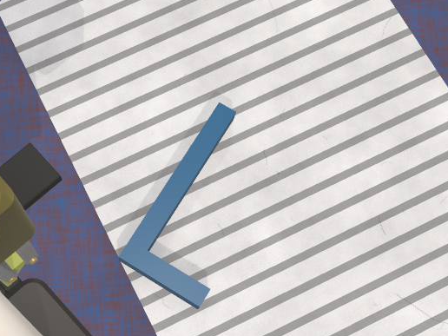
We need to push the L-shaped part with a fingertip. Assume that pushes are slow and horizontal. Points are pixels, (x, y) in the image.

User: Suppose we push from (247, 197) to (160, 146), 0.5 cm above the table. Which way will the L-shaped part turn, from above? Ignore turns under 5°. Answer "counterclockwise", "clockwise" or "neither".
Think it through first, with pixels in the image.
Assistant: In the image, it goes mostly left.
The center of mass is at (176, 210).
The push's line passes above the center of mass.
Pushing left, above the center of mass, turns it counterclockwise.
Answer: counterclockwise
